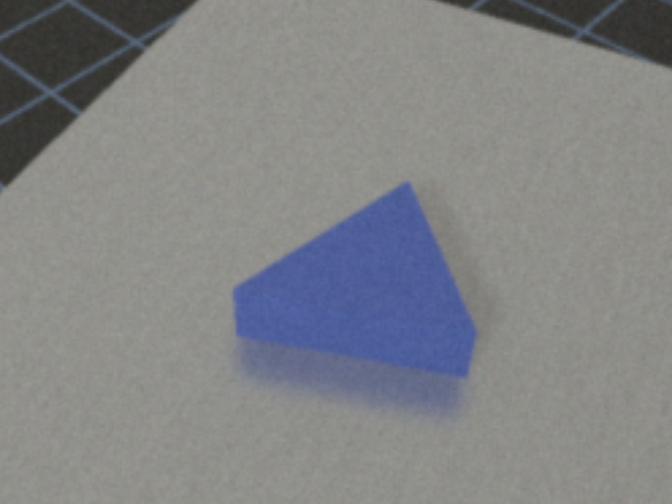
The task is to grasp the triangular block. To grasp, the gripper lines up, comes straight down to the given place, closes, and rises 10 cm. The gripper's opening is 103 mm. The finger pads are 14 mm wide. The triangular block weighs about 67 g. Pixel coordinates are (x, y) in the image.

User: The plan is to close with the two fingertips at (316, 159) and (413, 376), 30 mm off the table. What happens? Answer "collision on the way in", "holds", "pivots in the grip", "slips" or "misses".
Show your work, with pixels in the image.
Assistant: Way in: clear.
Between the pads: nothing. They close 3 mm short of it.
Answer: misses
